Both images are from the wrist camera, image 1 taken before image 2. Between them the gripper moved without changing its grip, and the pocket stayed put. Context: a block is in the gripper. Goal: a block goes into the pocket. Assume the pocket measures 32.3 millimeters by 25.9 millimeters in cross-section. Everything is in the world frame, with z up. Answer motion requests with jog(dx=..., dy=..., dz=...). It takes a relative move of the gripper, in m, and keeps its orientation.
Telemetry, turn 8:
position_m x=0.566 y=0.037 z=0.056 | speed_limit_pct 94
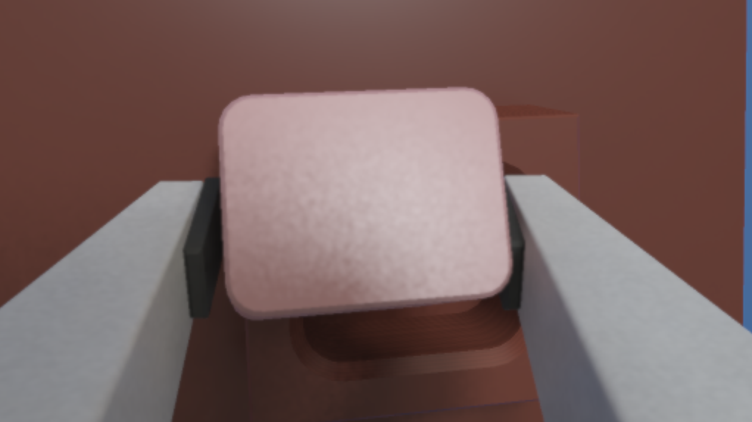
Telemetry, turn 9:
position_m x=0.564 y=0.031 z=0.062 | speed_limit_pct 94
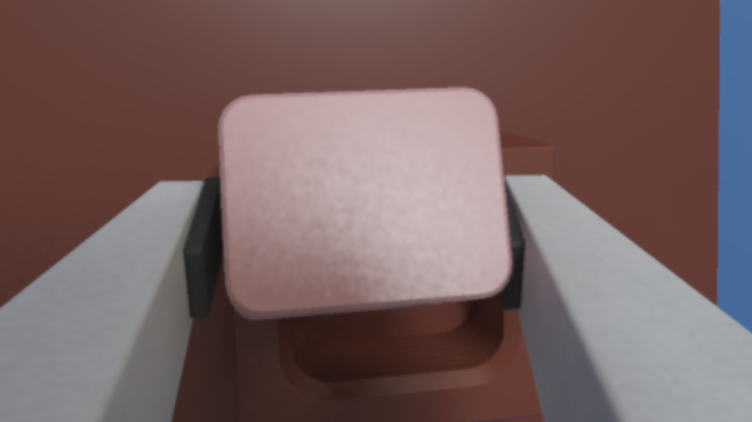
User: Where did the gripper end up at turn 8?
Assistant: x=0.566 y=0.037 z=0.056

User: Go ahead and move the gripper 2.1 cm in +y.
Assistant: jog(dx=0.000, dy=0.021, dz=0.000)

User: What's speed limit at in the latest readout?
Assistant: 94%
